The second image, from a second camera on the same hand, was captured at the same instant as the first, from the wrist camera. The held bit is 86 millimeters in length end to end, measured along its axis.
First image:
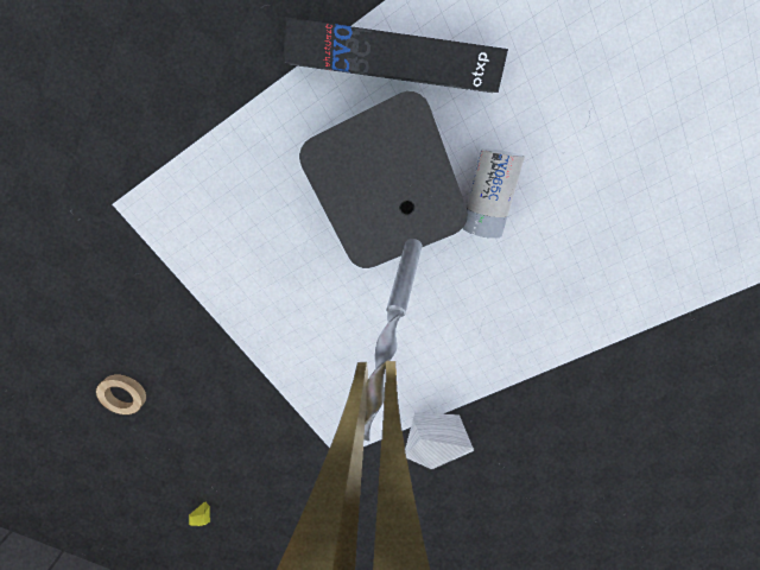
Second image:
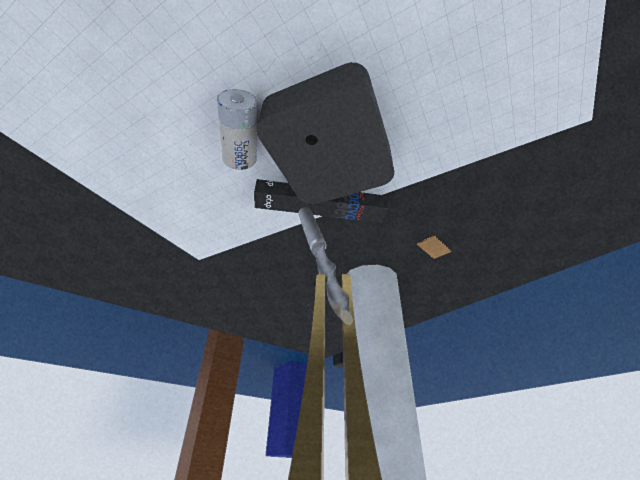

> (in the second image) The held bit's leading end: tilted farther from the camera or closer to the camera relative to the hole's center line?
Farther

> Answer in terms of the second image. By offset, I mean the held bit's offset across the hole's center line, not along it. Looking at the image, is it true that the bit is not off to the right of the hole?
Yes

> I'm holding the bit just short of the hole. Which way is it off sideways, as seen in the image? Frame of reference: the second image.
Left.
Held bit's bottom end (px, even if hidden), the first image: [413, 243]
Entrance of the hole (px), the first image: [407, 207]
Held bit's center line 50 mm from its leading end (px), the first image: [388, 337]
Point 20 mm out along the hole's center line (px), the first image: [408, 216]
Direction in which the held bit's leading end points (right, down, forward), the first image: [0.24, -0.75, 0.62]
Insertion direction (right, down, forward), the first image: [0.04, -0.43, 0.90]
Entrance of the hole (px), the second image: [311, 140]
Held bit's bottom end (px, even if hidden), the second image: [305, 213]
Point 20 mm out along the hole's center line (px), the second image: [310, 160]
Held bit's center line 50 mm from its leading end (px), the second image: [323, 259]
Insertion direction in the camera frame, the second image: [0.02, -0.80, 0.60]
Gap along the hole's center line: 65.5 mm
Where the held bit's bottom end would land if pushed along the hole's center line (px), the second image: [309, 141]
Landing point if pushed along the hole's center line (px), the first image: [409, 207]
